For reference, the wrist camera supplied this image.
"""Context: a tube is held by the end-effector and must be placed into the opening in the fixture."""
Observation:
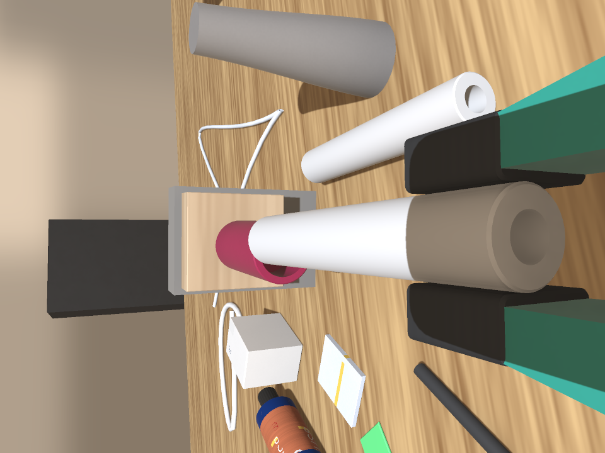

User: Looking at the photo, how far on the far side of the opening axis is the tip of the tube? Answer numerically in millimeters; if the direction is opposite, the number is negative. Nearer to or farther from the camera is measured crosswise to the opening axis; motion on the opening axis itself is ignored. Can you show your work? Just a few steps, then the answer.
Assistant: Tip at (271, 240), opening at (283, 252)
Gap along the axis ≈ 4.7 mm
Pushed straight in, it lands at (266, 239)
Its miss has a component of 19.3 px toward the camera
Scale that way ≈ 2.89 px/mm
Offset = 19.3 / 2.89 = 6.7 mm
=> -6.7
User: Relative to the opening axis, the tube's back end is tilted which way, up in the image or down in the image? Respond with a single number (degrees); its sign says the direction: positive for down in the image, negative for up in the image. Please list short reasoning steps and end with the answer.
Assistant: Tip at (271, 240)
50 mm back along its center line: (358, 239)
If it were straight, that would be at (356, 250)
The difference has a component of 11.6 px up in the image
At about 4.68 px/mm, that's 11.6 / 4.68 = 2.5 mm
Its back end leans asin(2.5 / 50) = 3° that way, so its tip points down in the image
=> -3
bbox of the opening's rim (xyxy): [260, 229, 305, 276]
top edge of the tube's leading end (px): (274, 216)
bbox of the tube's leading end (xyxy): [248, 216, 293, 264]
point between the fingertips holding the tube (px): (445, 237)
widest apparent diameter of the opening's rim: 48 px
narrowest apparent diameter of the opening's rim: 44 px
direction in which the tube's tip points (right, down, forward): [-0.43, 0.03, 0.90]
